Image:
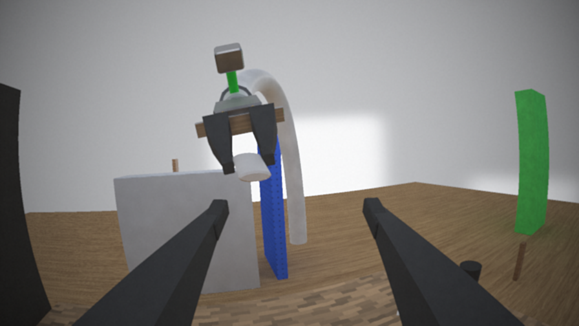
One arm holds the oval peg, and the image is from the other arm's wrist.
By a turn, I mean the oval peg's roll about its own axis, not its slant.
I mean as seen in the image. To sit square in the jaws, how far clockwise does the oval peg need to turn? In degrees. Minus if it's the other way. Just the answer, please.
-10.1
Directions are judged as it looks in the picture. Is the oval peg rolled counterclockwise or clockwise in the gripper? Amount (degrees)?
clockwise, 10.1 deg
